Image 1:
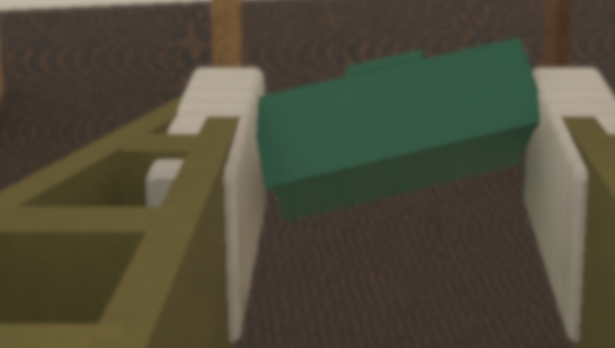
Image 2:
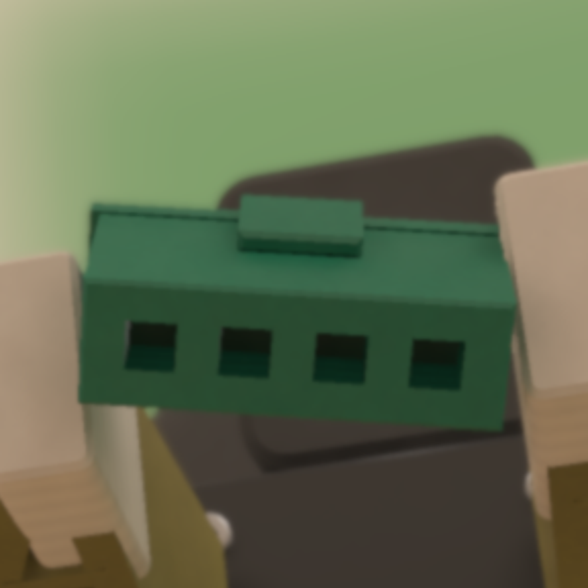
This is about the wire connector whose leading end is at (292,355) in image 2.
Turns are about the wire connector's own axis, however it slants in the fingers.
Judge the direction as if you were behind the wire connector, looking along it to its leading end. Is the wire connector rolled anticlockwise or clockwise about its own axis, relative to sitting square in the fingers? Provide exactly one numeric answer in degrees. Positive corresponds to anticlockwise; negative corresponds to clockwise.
13
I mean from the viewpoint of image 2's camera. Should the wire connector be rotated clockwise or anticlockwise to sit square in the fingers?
Anticlockwise
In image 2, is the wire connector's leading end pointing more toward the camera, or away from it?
Toward
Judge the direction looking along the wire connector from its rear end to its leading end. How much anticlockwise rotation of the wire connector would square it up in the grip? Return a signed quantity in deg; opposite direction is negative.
-13
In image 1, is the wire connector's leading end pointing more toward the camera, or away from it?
Away
